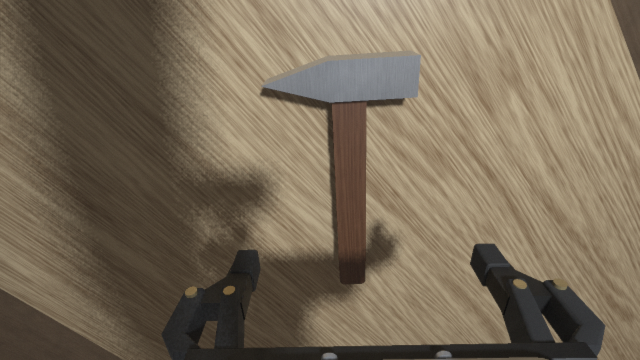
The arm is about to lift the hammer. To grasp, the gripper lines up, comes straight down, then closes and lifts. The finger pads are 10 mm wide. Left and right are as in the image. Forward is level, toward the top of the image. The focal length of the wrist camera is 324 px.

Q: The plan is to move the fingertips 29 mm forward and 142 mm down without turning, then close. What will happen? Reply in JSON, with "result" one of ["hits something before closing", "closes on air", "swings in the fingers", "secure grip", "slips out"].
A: {"result": "secure grip"}
